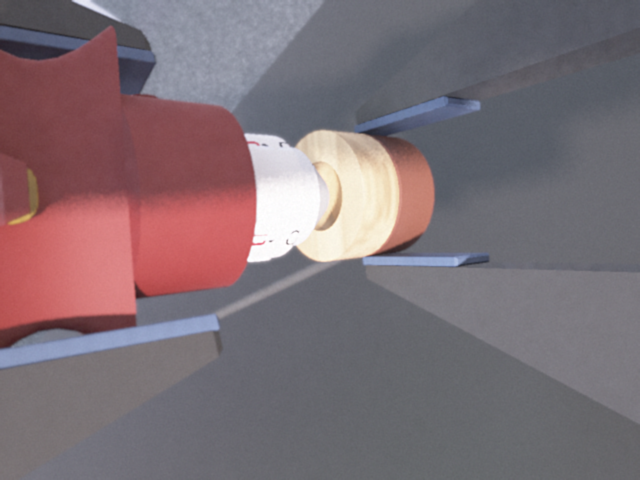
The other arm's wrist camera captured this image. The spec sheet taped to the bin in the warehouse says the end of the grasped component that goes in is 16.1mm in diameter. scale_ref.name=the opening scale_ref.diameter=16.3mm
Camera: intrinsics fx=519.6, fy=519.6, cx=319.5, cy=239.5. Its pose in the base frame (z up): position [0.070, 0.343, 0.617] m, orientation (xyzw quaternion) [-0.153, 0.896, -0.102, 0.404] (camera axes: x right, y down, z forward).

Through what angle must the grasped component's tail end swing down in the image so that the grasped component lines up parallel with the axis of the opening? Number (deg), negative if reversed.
0
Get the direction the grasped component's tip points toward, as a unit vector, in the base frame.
[0.00, -0.37, -0.93]
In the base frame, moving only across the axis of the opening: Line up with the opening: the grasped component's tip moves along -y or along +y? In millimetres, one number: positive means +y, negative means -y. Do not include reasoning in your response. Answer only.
3.0
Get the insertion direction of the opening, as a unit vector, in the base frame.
[0.00, -0.37, -0.93]
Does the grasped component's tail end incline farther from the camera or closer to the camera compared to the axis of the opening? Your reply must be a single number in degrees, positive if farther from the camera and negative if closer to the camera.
0
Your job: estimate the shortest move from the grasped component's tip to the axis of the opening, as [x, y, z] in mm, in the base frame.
[23.8, 3.0, -1.2]
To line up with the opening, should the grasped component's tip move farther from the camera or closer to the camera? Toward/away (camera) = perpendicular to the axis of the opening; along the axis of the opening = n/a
Farther
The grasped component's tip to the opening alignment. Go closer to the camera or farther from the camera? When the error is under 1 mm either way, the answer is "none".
Farther
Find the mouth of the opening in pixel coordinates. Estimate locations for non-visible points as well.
(319, 196)
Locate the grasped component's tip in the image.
(315, 196)
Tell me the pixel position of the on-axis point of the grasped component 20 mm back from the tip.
(210, 197)
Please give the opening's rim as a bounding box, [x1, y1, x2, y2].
[298, 161, 342, 231]
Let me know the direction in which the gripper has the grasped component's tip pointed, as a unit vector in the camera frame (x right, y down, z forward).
[0.77, -0.06, 0.63]
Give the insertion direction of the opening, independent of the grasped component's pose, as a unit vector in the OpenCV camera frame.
[0.78, -0.06, 0.63]
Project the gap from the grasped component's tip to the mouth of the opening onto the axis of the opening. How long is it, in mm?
20.2 mm
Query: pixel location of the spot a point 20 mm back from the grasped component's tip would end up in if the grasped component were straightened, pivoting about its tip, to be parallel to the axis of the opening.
(210, 198)
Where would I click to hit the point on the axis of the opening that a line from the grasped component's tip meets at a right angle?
(243, 197)
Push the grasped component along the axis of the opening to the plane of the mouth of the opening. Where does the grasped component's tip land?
(396, 195)
